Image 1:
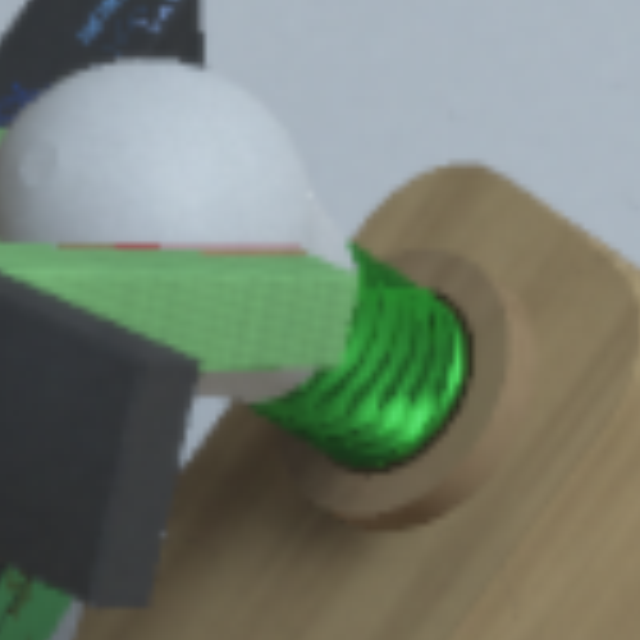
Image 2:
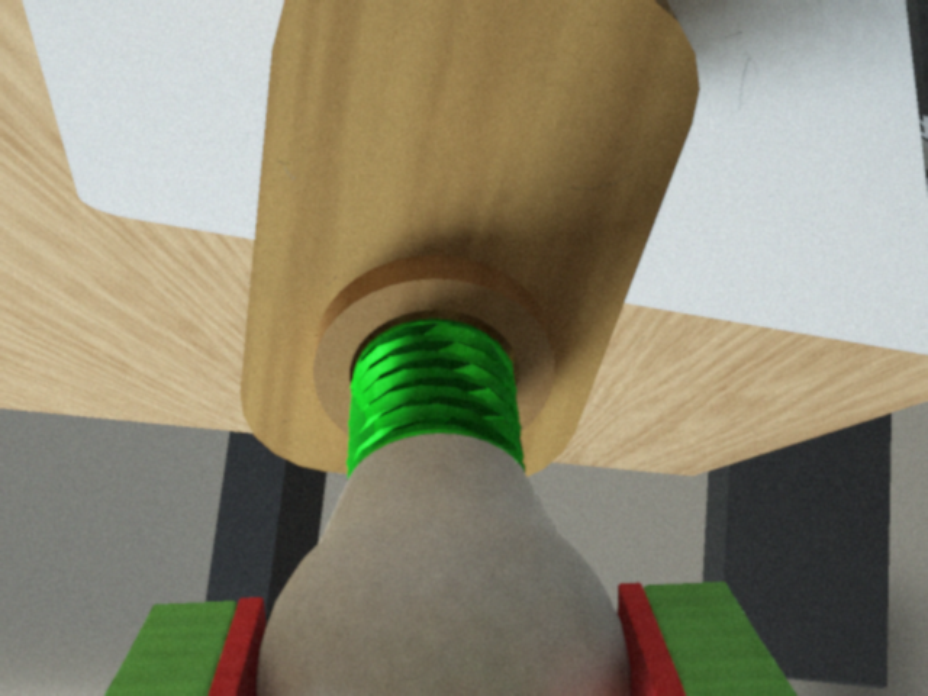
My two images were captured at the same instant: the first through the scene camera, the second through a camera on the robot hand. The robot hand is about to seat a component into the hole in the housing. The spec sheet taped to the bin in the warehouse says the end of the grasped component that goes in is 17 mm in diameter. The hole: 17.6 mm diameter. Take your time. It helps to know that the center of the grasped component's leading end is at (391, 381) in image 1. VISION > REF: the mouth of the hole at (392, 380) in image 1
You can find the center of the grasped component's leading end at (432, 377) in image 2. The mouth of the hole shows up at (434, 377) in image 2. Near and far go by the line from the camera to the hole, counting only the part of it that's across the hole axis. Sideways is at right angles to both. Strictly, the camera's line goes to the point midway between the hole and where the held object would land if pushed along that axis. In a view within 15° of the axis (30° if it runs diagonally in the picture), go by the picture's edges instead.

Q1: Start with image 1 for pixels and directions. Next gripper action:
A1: It's lined up and straight, so guide it straight in.
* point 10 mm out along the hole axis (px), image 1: (324, 338)
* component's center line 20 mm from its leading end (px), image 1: (254, 296)
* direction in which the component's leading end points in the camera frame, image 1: [0.51, 0.45, 0.73]
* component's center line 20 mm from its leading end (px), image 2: (438, 526)
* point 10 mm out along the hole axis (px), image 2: (436, 445)
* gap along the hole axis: 0.2 mm
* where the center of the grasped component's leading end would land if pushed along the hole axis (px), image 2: (432, 376)
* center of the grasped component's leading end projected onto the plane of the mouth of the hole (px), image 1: (392, 382)
